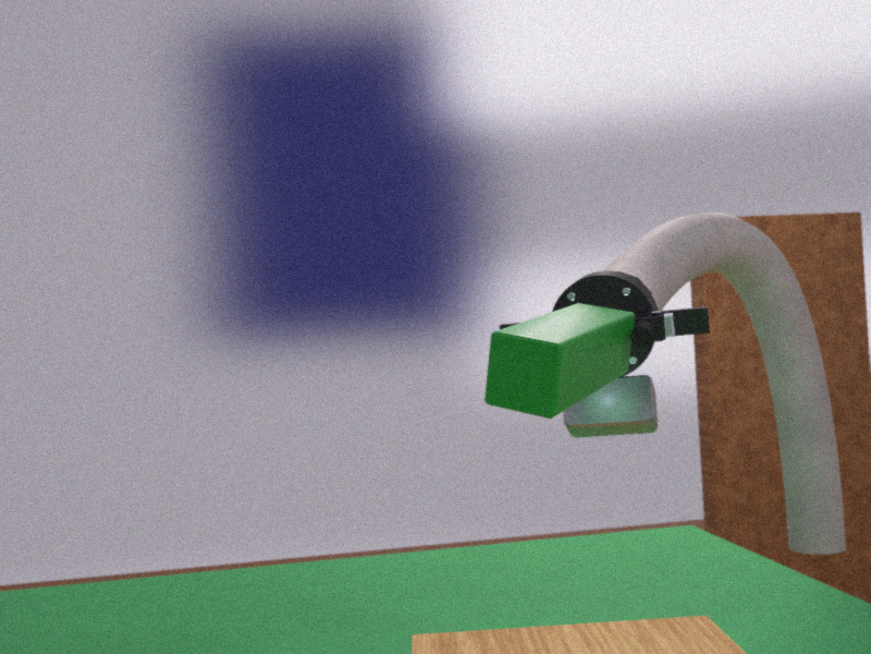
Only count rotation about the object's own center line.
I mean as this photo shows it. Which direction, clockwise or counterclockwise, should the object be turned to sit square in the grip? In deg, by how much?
Counterclockwise, 13°
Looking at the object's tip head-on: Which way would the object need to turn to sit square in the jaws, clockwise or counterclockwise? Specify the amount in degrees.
Counterclockwise, 13°
